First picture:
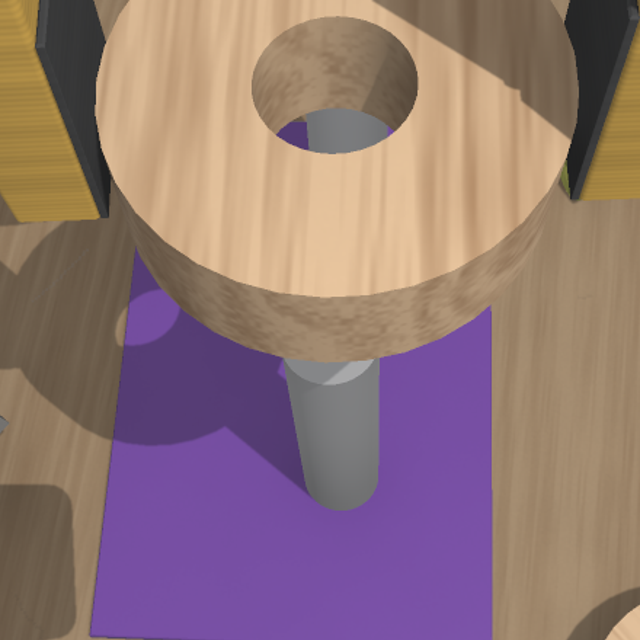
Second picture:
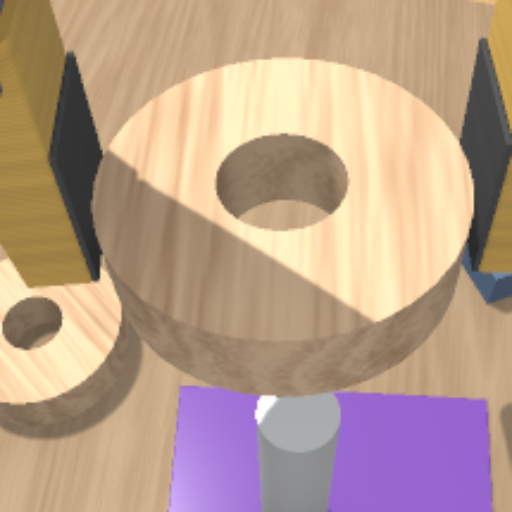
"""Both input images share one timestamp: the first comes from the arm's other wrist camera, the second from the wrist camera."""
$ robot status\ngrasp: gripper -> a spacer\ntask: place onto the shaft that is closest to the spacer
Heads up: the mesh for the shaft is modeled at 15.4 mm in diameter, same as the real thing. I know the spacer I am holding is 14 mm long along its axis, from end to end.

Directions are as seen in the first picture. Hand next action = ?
Shift the spacer 2.3 mm left and 3.7 mm away from the camera. Then push it straight on.
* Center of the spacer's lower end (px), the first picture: (335, 169)
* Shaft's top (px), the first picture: (329, 339)
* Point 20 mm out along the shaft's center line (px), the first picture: (323, 269)
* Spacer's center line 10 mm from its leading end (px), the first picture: (334, 108)
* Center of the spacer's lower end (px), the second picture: (285, 245)
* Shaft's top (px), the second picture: (298, 413)
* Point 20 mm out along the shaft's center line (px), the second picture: (300, 359)
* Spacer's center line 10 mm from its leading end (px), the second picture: (282, 198)
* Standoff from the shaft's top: 45.9 mm
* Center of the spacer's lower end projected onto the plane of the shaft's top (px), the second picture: (284, 396)
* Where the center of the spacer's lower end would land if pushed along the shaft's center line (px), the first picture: (346, 359)
